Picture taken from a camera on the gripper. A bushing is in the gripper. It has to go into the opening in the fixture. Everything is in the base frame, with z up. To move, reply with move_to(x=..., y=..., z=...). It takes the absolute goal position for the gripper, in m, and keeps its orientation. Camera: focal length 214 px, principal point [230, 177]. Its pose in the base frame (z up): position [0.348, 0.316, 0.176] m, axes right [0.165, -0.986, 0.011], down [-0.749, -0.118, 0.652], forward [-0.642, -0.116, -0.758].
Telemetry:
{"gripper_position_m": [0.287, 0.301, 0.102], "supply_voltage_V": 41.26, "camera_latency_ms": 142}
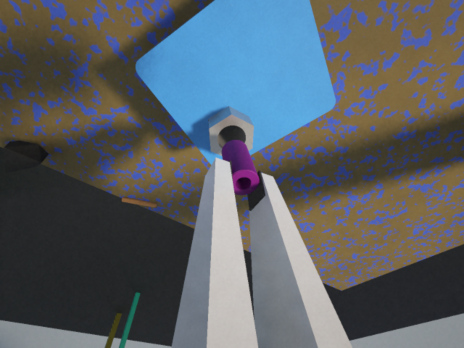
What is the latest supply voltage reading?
41.26 V
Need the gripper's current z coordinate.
0.102 m
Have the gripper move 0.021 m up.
move_to(x=0.287, y=0.301, z=0.123)
